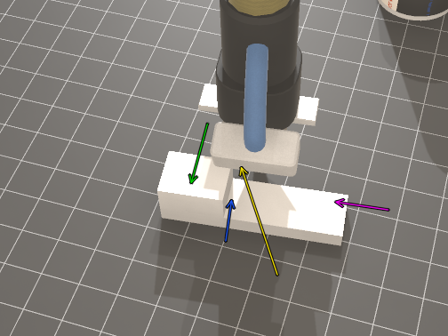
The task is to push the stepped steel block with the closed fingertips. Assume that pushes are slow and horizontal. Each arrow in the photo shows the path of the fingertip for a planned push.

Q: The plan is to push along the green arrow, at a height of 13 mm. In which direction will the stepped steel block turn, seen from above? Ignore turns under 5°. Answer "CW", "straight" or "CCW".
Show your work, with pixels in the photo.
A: The push goes from (207, 123) to (191, 182).
In the photo, it goes mostly down.
The center of mass is at (232, 198).
The push's line passes left of the center of mass.
Pushing down, left of the center of mass, turns it counterclockwise.
Answer: CCW
